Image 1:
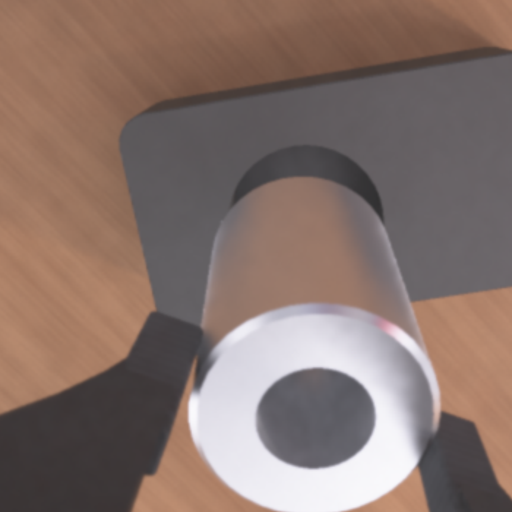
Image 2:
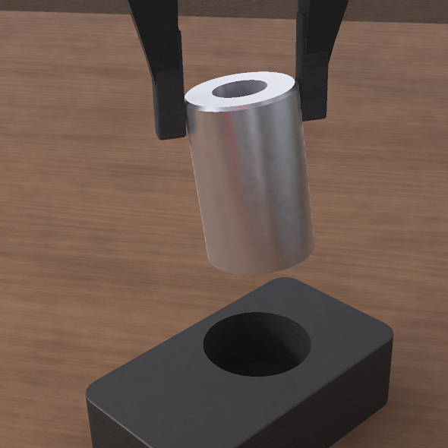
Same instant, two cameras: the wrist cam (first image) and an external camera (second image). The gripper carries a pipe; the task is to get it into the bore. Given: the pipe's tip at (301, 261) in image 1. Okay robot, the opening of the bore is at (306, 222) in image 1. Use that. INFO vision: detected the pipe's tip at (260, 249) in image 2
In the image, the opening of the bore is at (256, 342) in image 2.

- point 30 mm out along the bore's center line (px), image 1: (305, 255)
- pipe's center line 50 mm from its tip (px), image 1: (313, 392)
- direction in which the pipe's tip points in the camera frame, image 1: [-0.05, -0.41, 0.91]
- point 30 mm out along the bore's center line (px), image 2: (256, 274)
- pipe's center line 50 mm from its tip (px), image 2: (242, 110)
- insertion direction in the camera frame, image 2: [0.05, 0.85, 0.53]
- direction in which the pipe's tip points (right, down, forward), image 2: [0.15, 0.88, 0.45]
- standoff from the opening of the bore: 41.1 mm
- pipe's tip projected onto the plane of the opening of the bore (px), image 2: (261, 344)
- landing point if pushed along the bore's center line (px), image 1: (303, 215)
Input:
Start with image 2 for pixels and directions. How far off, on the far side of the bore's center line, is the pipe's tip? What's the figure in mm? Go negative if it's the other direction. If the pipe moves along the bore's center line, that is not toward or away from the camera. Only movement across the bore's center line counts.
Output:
-1.0
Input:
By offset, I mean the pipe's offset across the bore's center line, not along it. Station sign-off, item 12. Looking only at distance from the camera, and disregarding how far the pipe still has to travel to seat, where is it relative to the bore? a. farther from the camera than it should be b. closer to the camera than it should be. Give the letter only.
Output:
b
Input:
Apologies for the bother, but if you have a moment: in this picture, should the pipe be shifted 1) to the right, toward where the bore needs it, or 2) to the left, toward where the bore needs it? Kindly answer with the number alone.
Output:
2
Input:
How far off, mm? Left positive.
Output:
-1.7 mm
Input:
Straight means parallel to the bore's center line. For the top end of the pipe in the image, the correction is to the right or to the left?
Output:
right
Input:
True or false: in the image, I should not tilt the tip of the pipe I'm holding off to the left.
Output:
False
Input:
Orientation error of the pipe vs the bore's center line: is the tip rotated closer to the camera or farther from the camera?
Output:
closer
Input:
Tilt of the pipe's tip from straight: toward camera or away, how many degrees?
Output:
Toward, 4.3°
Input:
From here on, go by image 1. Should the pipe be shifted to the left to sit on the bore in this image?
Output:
No
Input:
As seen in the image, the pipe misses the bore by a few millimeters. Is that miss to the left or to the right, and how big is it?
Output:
To the left, 0.8 mm
